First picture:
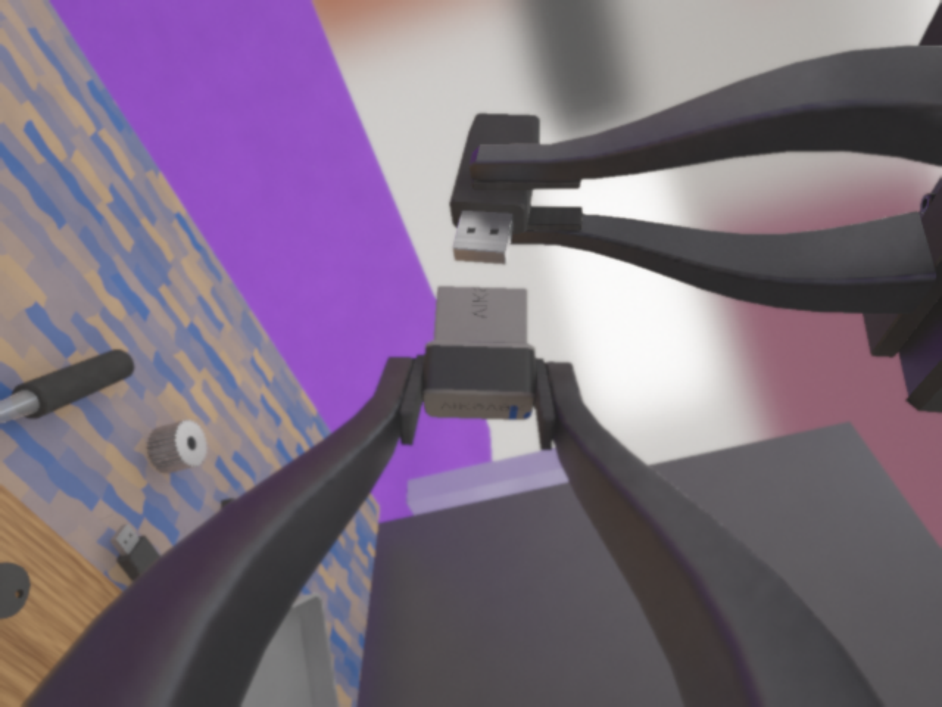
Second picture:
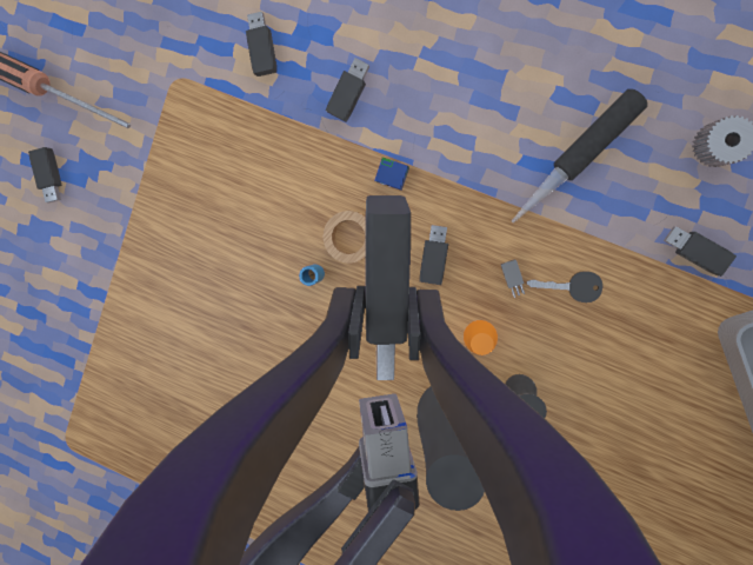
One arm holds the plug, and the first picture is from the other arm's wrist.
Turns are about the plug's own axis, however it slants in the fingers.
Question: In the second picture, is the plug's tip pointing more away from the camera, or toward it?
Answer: Away
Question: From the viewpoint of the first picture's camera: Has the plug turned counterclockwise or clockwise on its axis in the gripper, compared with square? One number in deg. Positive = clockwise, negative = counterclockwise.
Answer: 4
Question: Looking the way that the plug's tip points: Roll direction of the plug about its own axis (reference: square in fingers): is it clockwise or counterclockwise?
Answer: Counterclockwise
